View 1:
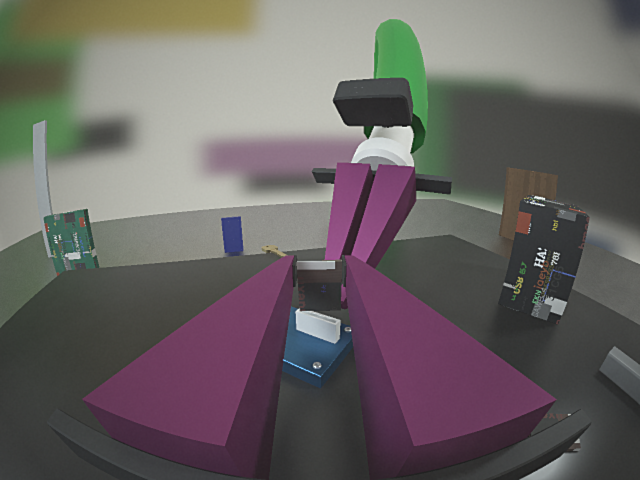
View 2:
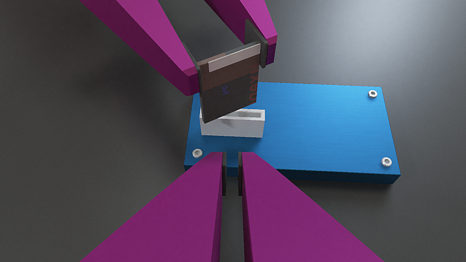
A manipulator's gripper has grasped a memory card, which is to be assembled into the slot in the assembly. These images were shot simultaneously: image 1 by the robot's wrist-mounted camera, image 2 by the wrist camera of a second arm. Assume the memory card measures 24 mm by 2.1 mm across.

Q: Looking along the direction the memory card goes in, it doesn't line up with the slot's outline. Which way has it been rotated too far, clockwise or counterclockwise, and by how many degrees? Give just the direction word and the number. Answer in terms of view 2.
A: counterclockwise 30.7
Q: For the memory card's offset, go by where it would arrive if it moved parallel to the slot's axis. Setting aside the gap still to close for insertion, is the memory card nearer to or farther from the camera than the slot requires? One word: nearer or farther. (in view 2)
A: nearer
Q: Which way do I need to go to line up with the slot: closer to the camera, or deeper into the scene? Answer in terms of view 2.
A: Deeper into the scene.
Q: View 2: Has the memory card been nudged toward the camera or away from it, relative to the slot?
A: Toward it
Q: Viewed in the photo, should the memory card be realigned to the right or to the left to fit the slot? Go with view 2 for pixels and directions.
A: Right
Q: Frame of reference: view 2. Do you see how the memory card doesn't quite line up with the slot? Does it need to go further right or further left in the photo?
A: It needs to go further right.
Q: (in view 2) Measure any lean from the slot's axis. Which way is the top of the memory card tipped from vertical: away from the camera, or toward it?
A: away
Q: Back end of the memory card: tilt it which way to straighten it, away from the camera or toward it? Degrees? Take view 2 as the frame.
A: Toward the camera, 3.3°
